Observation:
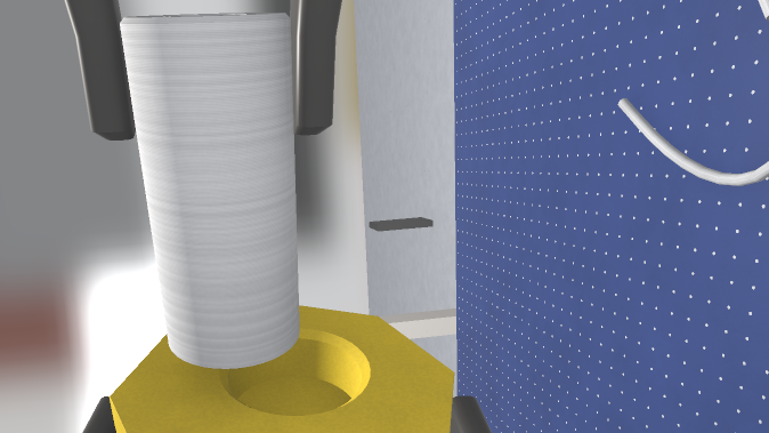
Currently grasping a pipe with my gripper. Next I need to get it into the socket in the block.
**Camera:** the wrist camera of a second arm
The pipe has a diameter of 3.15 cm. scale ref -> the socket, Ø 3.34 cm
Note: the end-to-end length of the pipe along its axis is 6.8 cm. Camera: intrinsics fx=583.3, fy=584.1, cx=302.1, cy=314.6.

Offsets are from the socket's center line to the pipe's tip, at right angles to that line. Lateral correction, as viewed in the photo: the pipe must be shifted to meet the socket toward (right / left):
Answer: Right

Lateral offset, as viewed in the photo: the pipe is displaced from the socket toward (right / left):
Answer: Left

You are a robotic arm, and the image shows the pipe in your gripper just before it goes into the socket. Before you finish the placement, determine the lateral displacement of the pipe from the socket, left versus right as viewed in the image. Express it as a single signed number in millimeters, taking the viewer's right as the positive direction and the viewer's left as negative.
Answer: -14.5 mm

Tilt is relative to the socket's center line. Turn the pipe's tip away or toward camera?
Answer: away

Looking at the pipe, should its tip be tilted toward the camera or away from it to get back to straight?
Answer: away

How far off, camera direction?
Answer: 2.2 mm too far from the camera.

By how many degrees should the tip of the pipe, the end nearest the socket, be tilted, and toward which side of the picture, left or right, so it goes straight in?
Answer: 2° to the left
